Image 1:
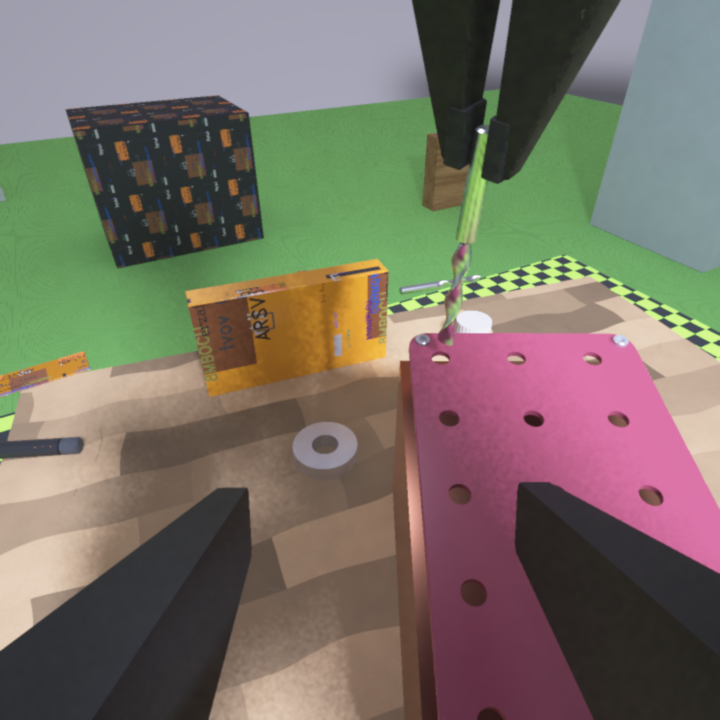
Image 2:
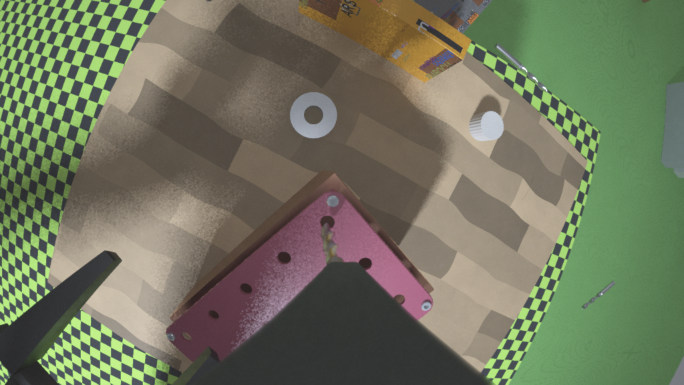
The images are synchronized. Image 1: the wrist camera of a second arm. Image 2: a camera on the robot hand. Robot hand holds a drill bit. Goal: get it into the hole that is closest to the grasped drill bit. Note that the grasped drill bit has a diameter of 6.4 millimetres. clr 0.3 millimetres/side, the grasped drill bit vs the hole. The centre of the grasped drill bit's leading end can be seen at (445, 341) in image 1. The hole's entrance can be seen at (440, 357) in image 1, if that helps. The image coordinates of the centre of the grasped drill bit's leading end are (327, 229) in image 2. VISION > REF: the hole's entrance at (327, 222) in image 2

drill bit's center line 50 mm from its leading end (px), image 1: (470, 215)
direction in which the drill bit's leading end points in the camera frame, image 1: [-0.04, 0.75, 0.66]
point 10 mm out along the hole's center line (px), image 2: (326, 228)
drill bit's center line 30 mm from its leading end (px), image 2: (332, 252)
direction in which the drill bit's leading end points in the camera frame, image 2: [-0.12, -0.17, 0.98]
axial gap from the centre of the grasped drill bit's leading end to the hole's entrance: 9.1 mm
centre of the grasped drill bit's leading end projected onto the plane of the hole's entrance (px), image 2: (327, 223)
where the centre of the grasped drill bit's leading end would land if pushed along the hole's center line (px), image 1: (442, 358)
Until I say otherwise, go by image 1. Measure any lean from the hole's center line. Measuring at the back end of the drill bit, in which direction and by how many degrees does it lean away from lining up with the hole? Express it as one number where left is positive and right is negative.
-2°
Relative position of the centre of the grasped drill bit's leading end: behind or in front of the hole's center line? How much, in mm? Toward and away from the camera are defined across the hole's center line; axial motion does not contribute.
in front, 0.3 mm
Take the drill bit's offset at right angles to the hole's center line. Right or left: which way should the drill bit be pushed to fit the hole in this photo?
It should be pushed to the left.
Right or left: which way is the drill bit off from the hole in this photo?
It's off to the right.
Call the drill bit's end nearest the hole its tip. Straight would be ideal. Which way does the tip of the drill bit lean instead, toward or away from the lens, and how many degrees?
Toward the lens, 5°
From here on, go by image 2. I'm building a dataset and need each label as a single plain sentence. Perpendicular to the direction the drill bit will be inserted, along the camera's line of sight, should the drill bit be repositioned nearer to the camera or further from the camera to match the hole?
It should be repositioned nearer to the camera.
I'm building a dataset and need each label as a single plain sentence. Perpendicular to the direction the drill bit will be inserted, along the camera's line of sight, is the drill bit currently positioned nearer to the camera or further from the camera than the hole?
It is positioned further from the camera.
